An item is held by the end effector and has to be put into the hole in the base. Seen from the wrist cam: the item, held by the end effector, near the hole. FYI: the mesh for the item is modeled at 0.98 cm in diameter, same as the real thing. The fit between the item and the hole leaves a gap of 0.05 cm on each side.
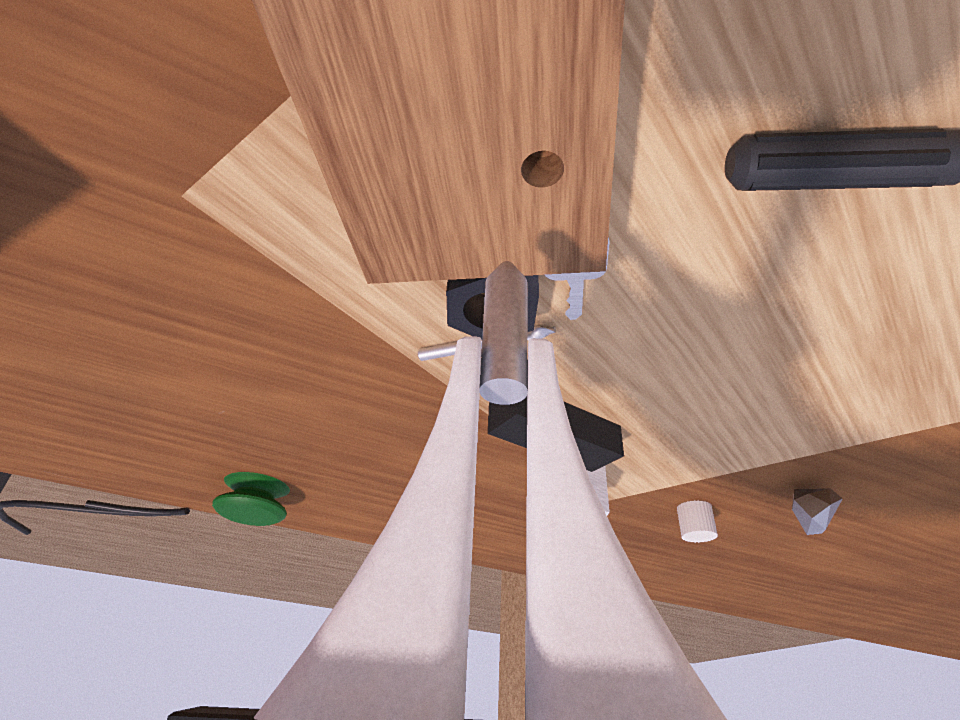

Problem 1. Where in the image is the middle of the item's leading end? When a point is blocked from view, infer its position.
(506, 265)

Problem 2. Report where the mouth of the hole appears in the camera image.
(542, 169)

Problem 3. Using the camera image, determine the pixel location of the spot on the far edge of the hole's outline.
(541, 187)

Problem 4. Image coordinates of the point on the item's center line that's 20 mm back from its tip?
(505, 330)

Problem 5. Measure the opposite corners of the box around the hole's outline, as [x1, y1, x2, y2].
[521, 150, 563, 187]

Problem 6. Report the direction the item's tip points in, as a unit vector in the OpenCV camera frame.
[0.04, -0.80, 0.60]

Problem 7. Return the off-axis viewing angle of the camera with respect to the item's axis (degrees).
45

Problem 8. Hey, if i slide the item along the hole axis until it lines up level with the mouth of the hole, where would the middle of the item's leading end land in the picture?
(508, 200)

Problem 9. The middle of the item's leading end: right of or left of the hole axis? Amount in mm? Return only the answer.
8.7 mm left

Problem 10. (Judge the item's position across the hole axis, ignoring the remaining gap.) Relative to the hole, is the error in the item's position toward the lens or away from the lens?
Away from the lens

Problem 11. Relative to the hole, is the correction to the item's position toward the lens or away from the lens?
Toward the lens

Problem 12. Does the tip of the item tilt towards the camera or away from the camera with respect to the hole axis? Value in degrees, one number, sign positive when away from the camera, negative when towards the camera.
0
